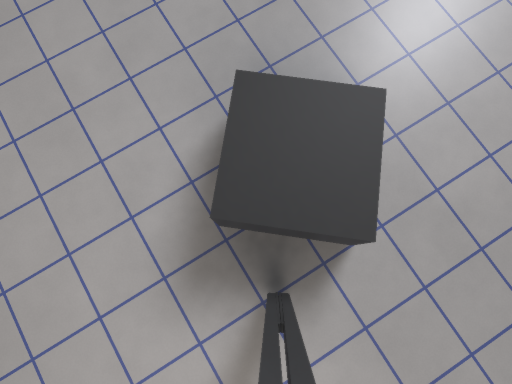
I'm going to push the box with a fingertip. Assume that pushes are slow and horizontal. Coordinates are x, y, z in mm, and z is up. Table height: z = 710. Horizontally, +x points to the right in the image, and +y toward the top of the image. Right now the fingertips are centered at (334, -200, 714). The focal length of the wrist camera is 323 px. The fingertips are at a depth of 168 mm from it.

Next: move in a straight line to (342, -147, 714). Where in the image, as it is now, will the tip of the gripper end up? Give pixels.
(290, 197)

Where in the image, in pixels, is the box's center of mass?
(297, 162)

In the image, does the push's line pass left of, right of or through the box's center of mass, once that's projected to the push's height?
Through it

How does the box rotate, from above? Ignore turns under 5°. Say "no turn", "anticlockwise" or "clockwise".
no turn
